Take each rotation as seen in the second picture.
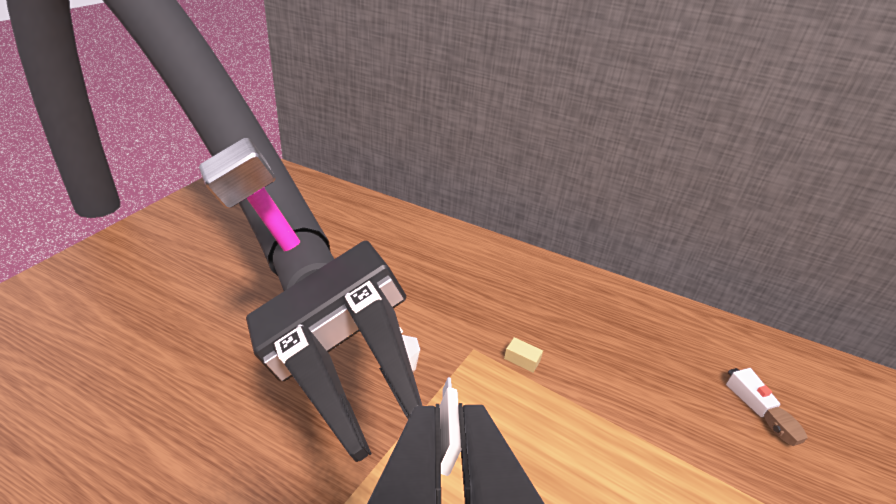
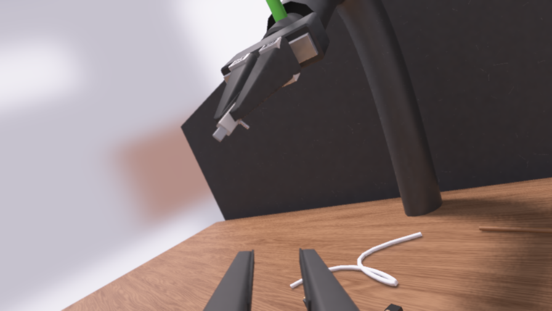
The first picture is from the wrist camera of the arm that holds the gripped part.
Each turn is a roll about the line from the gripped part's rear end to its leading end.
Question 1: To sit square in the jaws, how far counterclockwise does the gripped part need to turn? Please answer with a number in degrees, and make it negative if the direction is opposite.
-23
